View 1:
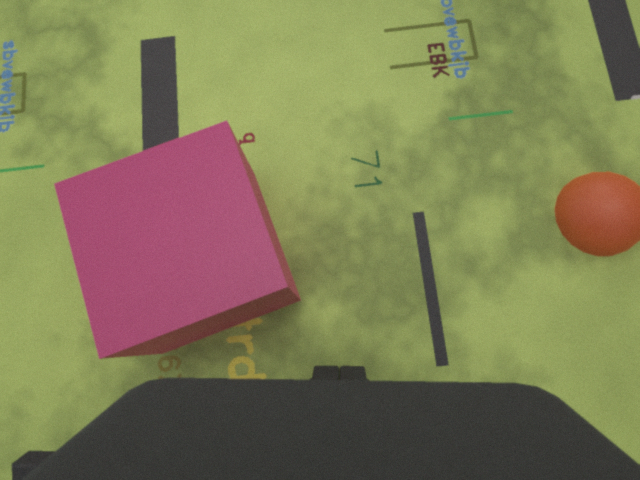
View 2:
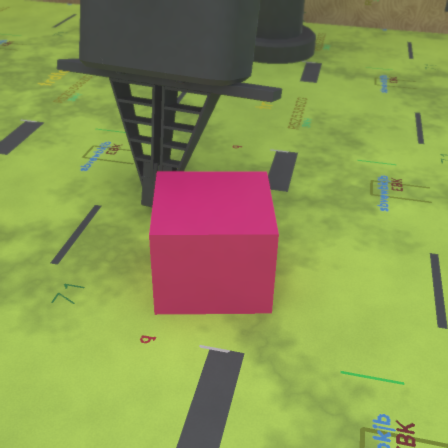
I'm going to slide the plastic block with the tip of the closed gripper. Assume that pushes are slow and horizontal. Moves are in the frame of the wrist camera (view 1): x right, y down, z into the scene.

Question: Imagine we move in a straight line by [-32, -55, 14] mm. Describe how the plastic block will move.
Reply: It slides, and turns counterclockwise by about 30° (seen from above).

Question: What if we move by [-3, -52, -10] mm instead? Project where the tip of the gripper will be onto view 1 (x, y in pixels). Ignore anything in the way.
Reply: [331, 233]
